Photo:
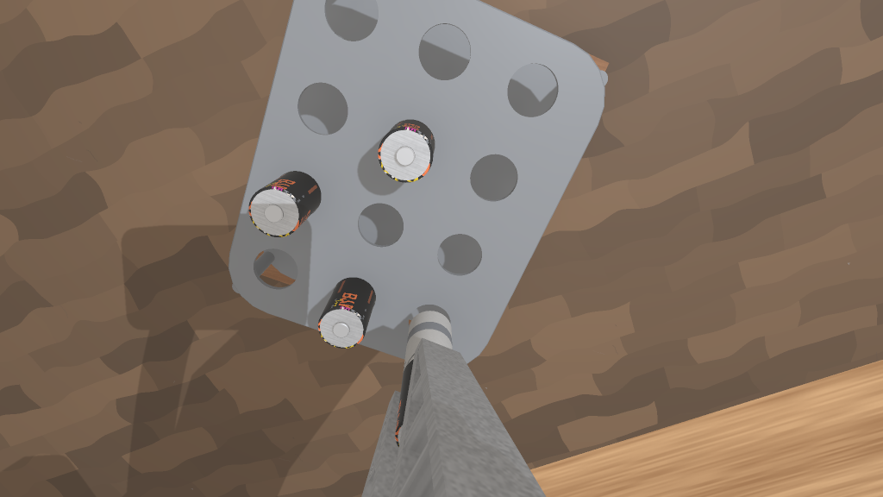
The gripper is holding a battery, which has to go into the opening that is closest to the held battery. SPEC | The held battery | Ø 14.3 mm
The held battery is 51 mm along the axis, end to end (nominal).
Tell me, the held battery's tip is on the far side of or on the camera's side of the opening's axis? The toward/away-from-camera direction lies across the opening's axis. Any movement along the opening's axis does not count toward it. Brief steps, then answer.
Leading end at (430, 329), opening at (429, 323)
Gap along the axis ≈ 5.6 mm
Pushed straight in, it lands at (430, 320)
Its miss has a component of 2.4 px towards the camera
Scale that way ≈ 2.52 px/mm
Offset = 2.4 / 2.52 = 1.0 mm
So: Camera's side
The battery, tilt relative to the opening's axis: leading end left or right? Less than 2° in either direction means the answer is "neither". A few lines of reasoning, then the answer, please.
Leading end at (430, 329)
10 mm back along its center line: (429, 345)
If it were straight, that would be at (429, 345)
The difference has a component of 0.0 px right
At about 3.17 px/mm, that's 0.0 / 3.17 = 0.0 mm
Its tail end leans asin(0.0 / 10) = 0° that way
So: neither
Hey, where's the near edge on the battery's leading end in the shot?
(431, 310)
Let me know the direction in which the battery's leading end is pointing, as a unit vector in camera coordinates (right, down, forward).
[0.00, -0.34, 0.94]
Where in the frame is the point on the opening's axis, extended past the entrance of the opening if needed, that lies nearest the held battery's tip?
(429, 331)
